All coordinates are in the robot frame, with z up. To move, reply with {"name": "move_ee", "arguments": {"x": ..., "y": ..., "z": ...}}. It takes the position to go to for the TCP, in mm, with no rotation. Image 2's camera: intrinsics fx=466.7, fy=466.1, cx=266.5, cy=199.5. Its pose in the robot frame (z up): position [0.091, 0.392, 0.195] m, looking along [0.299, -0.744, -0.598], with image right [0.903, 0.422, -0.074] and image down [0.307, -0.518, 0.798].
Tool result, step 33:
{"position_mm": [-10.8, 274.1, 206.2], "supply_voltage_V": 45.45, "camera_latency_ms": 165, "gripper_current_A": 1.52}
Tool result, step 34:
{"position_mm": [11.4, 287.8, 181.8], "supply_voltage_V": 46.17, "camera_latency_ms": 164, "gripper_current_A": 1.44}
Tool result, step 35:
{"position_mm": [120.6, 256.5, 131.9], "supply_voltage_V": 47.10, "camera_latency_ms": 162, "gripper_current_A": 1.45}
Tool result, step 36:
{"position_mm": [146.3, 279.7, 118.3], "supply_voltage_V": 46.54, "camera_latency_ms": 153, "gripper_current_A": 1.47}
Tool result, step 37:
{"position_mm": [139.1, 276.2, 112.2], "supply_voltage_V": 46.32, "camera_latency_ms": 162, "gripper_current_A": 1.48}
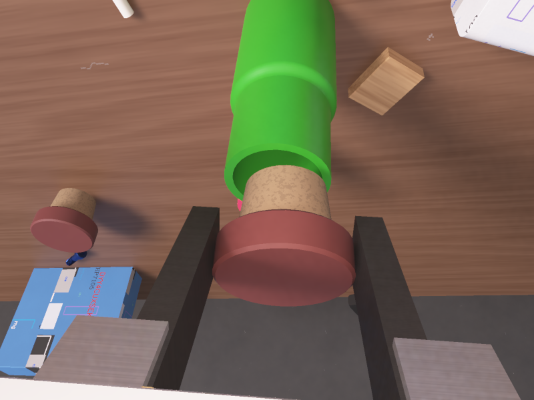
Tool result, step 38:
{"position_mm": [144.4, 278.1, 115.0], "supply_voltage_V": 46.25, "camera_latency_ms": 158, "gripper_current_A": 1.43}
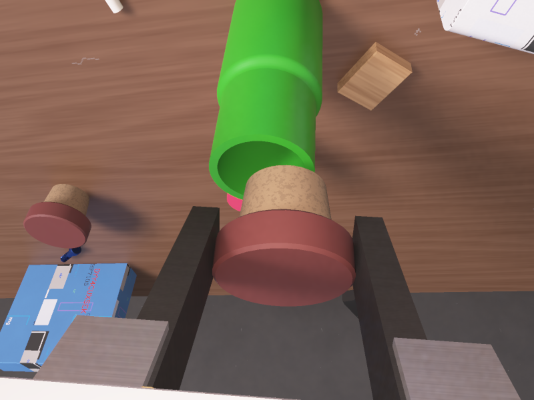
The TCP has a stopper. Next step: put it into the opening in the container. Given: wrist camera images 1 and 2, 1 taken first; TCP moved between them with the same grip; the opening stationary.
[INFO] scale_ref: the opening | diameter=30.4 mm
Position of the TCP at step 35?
[120.6, 256.5, 131.9]
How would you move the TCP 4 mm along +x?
{"name": "move_ee", "arguments": {"x": 148.4, "y": 278.1, "z": 115.0}}
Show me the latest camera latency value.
158 ms
